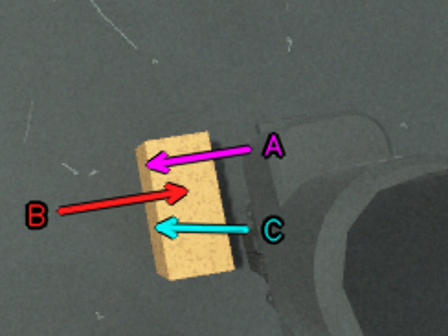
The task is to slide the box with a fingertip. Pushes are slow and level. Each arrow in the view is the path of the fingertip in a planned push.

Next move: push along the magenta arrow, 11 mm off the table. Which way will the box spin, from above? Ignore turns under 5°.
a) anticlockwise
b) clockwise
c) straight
a

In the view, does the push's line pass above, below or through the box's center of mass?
Above it

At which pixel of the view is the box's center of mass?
(181, 205)

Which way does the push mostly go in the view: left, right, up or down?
left
